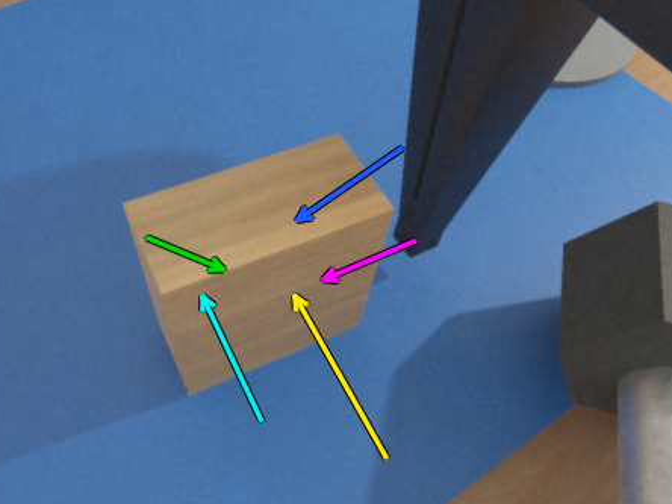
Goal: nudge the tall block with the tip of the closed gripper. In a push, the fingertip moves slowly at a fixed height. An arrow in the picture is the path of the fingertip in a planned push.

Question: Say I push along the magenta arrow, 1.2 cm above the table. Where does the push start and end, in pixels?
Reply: From (414, 241) to (324, 279)

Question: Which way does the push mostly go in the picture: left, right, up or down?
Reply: left

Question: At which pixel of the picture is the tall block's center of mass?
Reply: (258, 274)

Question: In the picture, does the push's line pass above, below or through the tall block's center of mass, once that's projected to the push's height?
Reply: Through it

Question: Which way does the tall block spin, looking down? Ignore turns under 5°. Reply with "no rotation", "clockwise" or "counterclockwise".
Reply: no rotation
